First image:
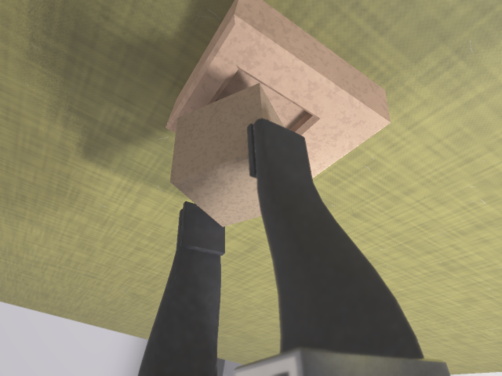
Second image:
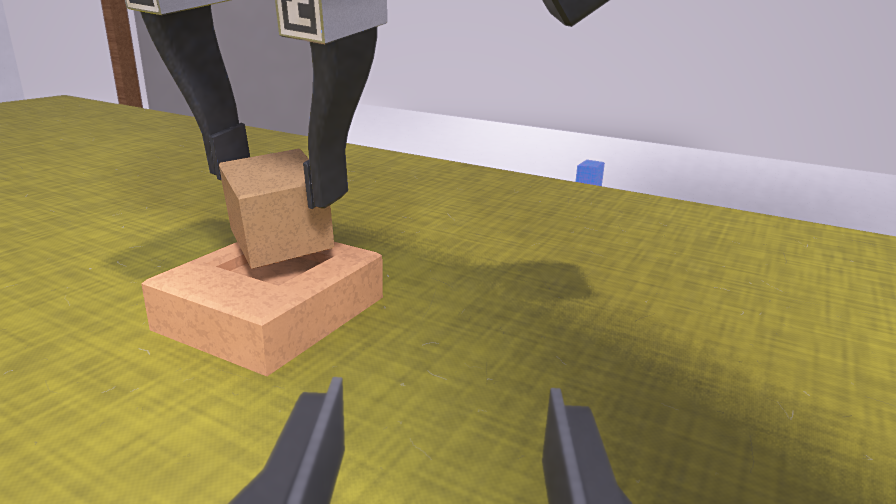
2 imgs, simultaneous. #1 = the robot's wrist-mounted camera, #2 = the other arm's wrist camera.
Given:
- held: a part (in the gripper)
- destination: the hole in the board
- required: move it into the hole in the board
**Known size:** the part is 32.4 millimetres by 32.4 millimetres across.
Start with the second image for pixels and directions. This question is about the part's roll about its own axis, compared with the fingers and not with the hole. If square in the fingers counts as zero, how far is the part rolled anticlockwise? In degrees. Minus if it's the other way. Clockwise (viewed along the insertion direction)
-32
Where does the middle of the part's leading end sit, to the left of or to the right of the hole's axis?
Right
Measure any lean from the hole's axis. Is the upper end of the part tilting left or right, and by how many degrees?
Left, 3 degrees
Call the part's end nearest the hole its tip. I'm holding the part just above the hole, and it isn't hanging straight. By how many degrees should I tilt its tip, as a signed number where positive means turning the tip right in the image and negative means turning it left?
-3°
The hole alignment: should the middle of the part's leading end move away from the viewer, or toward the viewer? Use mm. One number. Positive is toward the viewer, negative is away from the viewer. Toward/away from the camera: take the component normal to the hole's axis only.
+4.2
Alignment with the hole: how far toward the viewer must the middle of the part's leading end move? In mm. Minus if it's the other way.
+4.2
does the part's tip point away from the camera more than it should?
yes
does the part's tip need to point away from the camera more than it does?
no
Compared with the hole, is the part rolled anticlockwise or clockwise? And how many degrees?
32 deg clockwise
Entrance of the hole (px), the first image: (252,124)
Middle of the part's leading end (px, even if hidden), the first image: (238,129)
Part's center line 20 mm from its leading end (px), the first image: (239,170)
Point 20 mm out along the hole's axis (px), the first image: (245,162)
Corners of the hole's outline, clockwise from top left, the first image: (237,72), (312,119), (263,163), (196,128)
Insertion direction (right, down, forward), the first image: [0.13, -0.80, 0.59]
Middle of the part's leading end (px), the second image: (281,239)
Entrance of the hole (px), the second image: (275,257)
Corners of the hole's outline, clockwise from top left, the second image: (213,262), (274,236), (335,252), (278,282)
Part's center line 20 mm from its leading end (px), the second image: (275,195)
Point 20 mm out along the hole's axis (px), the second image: (271,209)
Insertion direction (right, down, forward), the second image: [-0.03, 0.92, 0.39]
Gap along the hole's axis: 5.7 mm
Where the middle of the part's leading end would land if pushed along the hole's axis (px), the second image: (282,253)
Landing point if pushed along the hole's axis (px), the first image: (240,119)
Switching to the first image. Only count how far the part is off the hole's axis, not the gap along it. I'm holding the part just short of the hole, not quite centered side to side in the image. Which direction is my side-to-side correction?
Rightward.
